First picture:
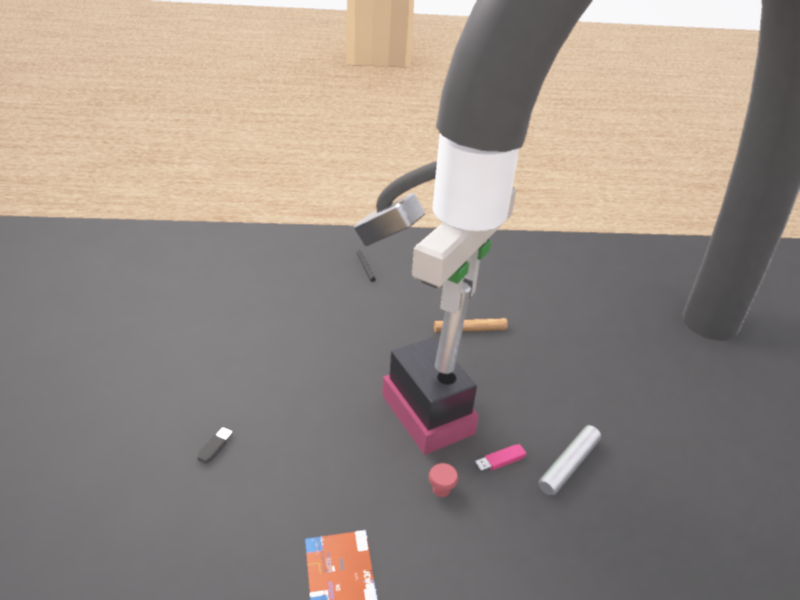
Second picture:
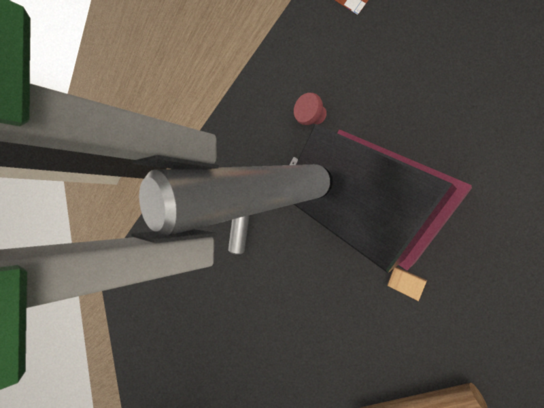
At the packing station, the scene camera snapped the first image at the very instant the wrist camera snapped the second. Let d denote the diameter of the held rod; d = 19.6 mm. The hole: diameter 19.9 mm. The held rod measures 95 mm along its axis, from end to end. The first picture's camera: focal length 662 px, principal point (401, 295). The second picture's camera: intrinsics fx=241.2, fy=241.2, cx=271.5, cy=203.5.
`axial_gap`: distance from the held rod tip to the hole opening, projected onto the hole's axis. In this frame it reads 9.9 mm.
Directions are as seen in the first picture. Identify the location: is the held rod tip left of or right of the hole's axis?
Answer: left

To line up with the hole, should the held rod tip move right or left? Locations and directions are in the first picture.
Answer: right

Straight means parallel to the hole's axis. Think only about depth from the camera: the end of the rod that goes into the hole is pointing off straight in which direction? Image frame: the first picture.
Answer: Toward the camera

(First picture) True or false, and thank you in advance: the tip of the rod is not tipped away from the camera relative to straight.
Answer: True

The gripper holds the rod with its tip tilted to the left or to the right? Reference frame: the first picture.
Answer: The tip is tilted to the left.
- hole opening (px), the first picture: (446, 377)
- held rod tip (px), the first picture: (444, 368)
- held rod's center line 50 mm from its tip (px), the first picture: (452, 326)
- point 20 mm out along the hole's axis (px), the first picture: (448, 363)
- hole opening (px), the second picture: (318, 182)
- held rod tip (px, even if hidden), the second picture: (316, 181)
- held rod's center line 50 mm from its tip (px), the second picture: (258, 189)
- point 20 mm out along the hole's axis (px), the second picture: (300, 179)
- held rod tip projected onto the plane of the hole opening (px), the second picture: (324, 182)
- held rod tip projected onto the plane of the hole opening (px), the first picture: (443, 375)

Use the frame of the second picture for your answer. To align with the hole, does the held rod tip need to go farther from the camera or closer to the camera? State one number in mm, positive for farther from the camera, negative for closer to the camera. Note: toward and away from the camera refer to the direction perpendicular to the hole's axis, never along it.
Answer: 4.1
